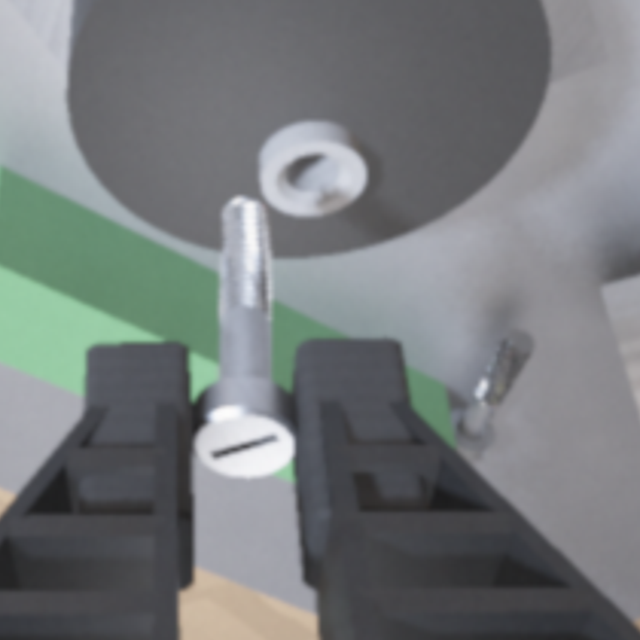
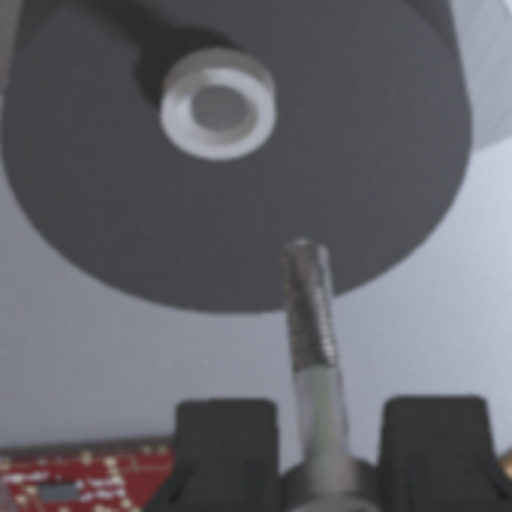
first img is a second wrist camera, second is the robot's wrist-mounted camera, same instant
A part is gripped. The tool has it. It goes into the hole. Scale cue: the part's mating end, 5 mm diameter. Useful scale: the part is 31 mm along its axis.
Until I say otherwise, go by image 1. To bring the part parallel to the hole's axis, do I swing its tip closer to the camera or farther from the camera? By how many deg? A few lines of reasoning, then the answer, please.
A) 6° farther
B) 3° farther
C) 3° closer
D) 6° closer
If it were straight, the part would be seen about 47° from end-on
It's seen about 41° from end-on
Its back end leans 47 - 41 = 6° closer to the camera, so its tip points farther from the camera
Answer: D
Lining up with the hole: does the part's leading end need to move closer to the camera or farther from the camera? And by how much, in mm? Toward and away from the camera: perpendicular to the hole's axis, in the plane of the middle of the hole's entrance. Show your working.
Image 1: tip at (245, 214), hole at (313, 179)
Image 2: tip at (303, 253), hole at (218, 115)
Let g be the gap along the axis, d the offset away from image 1's camera, and s the offset to the right in image 1
s ≈ -7.7 mm
In image 1 it looks 2.7 mm out along the axis: 0.71 g + 0.7 d + 0.03 s = 2.7
In image 2 it looks 14.1 mm out along the axis: 0.63 g - 0.77 d + 0.14 s = 14.1
Solving: g = 13.0 mm, d = -9.0 mm
Answer: 9.0 mm farther
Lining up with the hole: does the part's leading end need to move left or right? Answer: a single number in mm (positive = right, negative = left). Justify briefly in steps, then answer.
Tip at (245, 214), hole at (313, 179)
Gap along the axis ≈ 13.0 mm
Pushed straight in, it lands at (240, 130)
Its miss has a component of 68.1 px left
Scale that way ≈ 8.81 px/mm
Offset = 68.1 / 8.81 = 7.7 mm
Answer: 7.7
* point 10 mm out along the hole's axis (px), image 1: (320, 243)
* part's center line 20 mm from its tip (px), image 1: (244, 354)
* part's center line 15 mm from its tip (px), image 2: (316, 372)
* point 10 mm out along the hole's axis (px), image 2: (217, 178)
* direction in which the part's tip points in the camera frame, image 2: [-0.04, -0.82, 0.57]
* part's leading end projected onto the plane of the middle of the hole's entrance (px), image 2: (299, 170)
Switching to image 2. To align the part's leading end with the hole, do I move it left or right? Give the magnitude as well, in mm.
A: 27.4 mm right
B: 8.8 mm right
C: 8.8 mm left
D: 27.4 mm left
C
